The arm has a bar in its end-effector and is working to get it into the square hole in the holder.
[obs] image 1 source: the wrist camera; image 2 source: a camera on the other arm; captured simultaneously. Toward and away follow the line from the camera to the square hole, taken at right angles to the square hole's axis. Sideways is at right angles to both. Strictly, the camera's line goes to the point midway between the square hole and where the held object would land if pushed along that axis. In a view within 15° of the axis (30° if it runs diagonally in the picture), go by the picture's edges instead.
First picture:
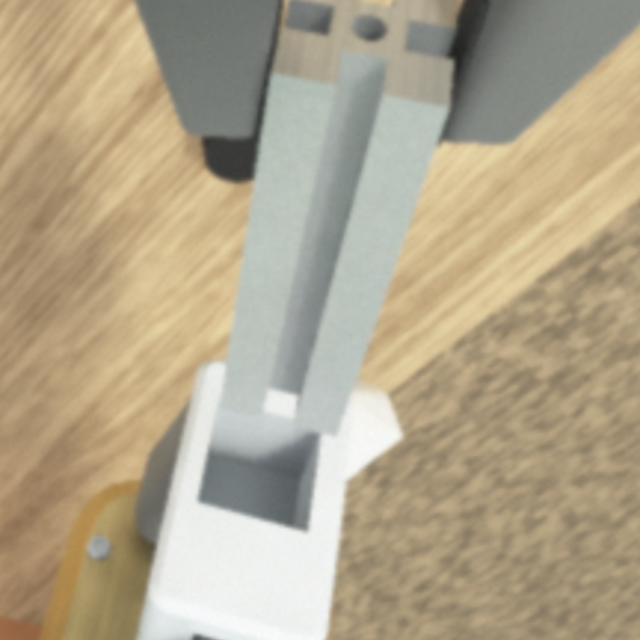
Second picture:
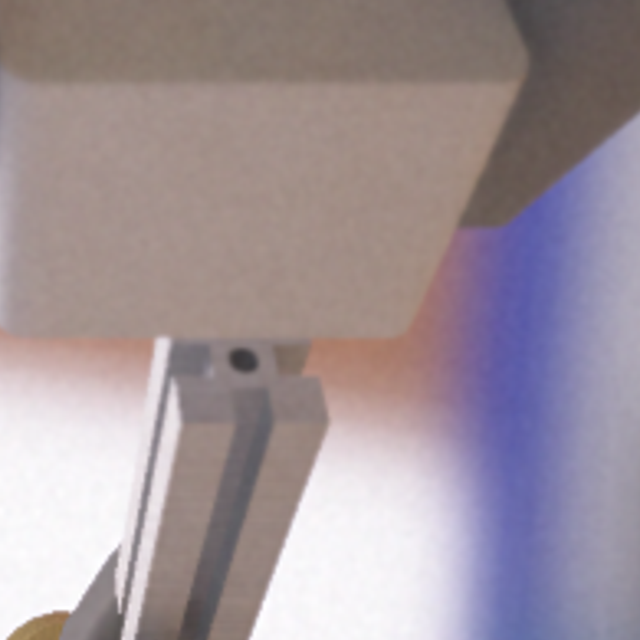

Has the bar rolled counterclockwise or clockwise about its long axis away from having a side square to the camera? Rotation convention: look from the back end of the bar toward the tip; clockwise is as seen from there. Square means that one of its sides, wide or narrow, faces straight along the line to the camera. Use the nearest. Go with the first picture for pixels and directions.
Counterclockwise
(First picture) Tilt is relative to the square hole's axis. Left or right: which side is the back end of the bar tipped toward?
Left
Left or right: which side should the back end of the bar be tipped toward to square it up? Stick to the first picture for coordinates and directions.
Right
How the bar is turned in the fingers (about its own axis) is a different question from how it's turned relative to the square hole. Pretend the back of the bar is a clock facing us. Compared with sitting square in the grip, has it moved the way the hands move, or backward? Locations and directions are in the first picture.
It has moved the way the hands move, 12.9°.
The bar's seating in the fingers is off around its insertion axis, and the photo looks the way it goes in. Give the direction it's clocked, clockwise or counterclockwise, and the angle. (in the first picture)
clockwise, 12.9°
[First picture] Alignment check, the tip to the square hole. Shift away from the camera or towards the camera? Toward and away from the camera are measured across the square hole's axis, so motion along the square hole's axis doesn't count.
Towards
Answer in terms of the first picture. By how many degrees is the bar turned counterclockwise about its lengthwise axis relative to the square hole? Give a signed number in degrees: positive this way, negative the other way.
-0.2
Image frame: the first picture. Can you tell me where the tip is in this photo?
(286, 369)
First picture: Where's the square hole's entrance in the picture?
(261, 463)
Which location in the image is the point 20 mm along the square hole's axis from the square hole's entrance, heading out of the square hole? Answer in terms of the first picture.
(284, 400)
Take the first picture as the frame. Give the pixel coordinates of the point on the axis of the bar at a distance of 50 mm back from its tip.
(344, 128)
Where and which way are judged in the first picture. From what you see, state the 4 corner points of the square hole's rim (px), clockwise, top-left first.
(218, 398), (323, 425), (308, 533), (196, 502)
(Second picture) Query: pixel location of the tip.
(243, 360)
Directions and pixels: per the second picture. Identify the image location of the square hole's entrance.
(228, 240)
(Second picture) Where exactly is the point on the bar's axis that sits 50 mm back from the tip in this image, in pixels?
(185, 581)
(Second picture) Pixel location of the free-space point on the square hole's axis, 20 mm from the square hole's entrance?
(199, 358)
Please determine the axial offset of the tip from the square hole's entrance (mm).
19.8 mm
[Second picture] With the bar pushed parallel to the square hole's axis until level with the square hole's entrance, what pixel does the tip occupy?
(277, 243)
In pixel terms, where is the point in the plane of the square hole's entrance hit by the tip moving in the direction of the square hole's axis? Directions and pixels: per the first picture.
(264, 432)
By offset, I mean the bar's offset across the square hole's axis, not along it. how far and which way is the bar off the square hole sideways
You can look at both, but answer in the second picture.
4.3 mm right
